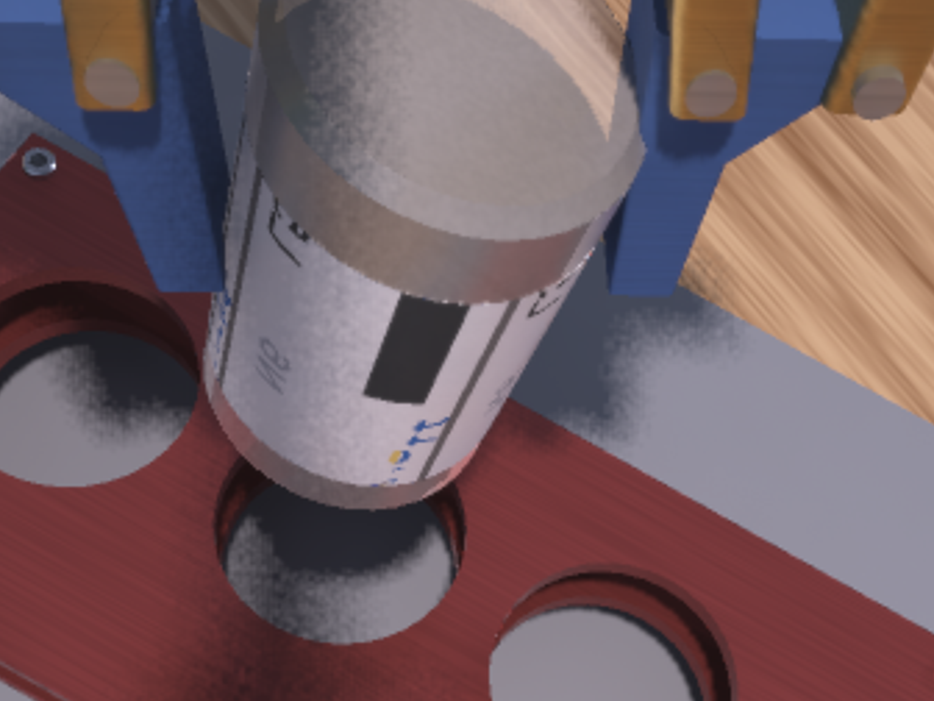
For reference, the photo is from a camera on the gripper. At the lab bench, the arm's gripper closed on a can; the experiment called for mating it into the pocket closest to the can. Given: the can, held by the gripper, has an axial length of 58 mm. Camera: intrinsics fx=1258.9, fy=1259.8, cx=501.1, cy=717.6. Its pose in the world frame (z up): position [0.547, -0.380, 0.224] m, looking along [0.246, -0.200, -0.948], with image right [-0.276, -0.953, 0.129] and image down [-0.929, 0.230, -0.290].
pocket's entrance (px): (341, 525)
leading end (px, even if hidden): (347, 387)
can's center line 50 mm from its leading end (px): (446, 111)
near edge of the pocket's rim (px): (338, 643)
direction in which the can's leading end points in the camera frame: [-0.30, 0.29, 0.91]
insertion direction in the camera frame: [-0.13, 0.29, 0.95]
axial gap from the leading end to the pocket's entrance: 39.4 mm
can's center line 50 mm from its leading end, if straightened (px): (354, 101)
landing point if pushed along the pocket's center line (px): (343, 518)
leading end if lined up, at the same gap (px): (344, 395)

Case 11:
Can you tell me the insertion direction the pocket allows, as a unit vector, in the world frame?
[0.00, 0.00, -1.00]

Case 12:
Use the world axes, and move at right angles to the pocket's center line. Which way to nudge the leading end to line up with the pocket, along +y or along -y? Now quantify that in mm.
+y, 0.7 mm

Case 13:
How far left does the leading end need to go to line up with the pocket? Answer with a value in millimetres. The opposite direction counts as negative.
0.4

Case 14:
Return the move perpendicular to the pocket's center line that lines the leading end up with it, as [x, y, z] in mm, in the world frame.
[-1.1, 0.7, 0.0]

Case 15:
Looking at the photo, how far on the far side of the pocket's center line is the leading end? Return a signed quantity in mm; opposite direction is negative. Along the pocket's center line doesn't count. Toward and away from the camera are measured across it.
1.3

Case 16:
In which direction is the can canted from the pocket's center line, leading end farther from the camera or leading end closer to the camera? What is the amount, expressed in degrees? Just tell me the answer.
closer, 0.5°

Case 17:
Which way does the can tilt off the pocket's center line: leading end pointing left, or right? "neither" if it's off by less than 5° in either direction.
left

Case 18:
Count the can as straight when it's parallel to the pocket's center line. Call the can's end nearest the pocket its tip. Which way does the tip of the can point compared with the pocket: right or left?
Left

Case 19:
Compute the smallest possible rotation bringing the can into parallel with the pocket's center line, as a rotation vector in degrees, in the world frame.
[-10, 2, 0]
